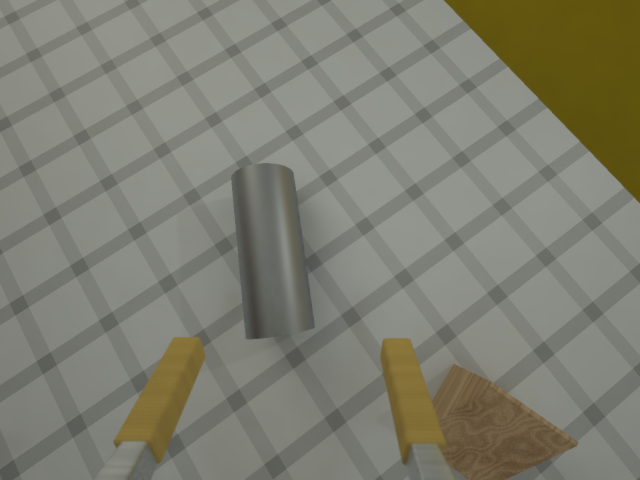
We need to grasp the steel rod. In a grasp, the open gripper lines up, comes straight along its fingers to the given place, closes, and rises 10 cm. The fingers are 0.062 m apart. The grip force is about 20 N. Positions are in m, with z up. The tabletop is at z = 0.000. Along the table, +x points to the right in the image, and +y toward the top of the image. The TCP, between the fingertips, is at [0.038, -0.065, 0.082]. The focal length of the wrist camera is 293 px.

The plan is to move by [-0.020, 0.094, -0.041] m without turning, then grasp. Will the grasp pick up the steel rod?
No

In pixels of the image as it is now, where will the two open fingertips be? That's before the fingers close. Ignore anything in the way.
[209, 156] and [322, 157]

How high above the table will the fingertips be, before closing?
0.041 m
